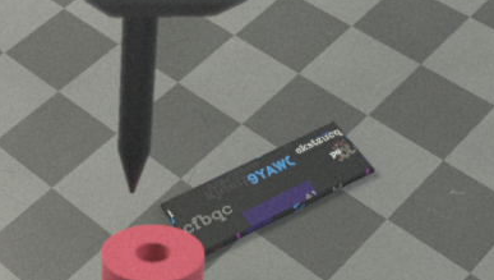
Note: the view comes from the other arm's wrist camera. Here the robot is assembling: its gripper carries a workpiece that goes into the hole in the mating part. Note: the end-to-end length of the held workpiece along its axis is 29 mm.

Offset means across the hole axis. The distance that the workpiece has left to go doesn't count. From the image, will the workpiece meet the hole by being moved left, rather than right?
No

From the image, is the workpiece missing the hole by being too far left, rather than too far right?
Yes

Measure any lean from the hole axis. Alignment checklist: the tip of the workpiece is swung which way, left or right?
left

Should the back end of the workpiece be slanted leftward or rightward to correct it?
It should be slanted leftward.
